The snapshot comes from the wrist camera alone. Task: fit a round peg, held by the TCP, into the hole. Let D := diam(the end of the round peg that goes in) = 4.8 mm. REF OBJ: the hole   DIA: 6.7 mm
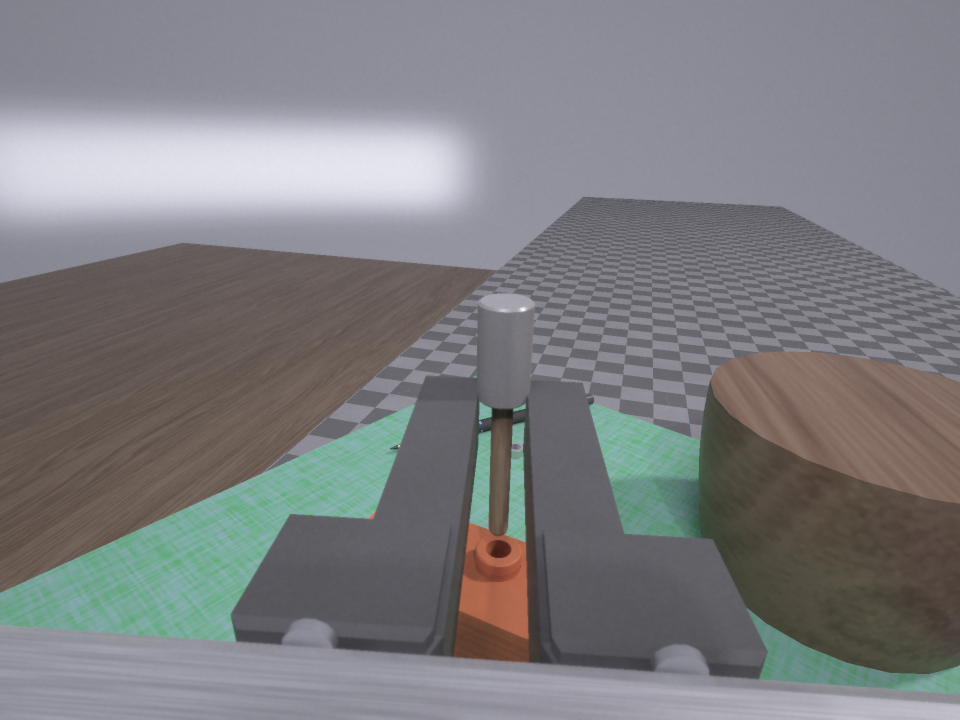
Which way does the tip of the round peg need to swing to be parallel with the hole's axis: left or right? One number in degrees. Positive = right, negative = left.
0

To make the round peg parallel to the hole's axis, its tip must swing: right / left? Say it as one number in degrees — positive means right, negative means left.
0

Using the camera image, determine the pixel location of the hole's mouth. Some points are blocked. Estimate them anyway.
(498,548)

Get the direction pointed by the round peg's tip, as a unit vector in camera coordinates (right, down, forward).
[-0.01, 0.91, 0.40]

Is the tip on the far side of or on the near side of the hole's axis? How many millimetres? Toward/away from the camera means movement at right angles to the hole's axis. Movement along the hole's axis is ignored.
Near side, 4.1 mm

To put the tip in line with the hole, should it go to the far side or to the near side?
Far side

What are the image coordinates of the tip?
(497,533)

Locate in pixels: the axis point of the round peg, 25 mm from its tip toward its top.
(501,446)

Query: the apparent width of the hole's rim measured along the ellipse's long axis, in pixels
26 px

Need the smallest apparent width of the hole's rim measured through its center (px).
18 px

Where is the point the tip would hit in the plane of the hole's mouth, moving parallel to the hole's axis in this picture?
(496,560)

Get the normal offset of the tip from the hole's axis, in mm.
4.1 mm
